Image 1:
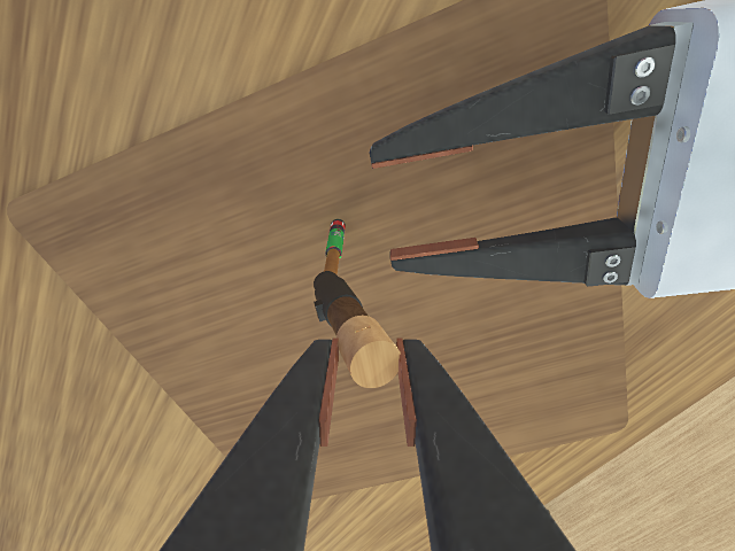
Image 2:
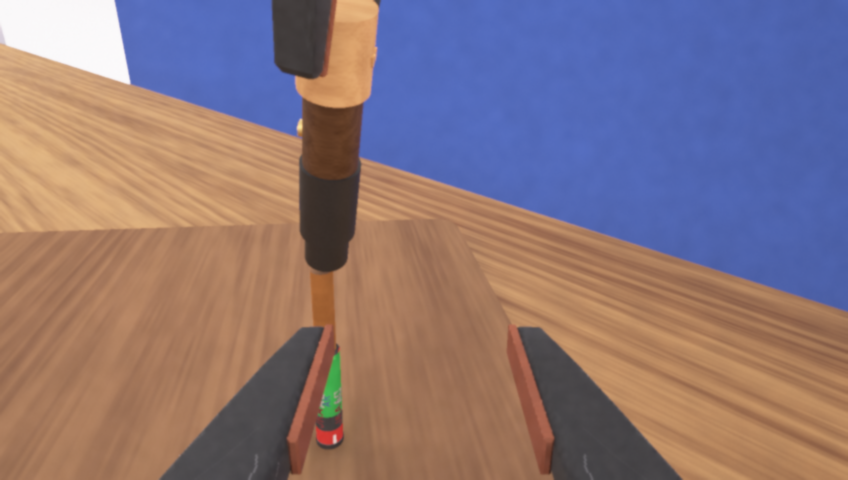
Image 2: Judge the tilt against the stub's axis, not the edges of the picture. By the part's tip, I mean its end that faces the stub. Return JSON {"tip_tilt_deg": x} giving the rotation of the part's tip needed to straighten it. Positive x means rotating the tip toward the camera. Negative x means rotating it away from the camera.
{"tip_tilt_deg": 20}
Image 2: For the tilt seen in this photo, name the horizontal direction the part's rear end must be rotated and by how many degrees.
Left, 3°
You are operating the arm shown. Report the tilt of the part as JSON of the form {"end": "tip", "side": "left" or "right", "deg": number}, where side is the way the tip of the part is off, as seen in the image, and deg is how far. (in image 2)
{"end": "tip", "side": "left", "deg": 3}
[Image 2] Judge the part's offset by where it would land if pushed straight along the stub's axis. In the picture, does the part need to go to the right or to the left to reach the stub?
It needs to go to the left.
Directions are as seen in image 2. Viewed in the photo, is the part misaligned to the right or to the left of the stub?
Right
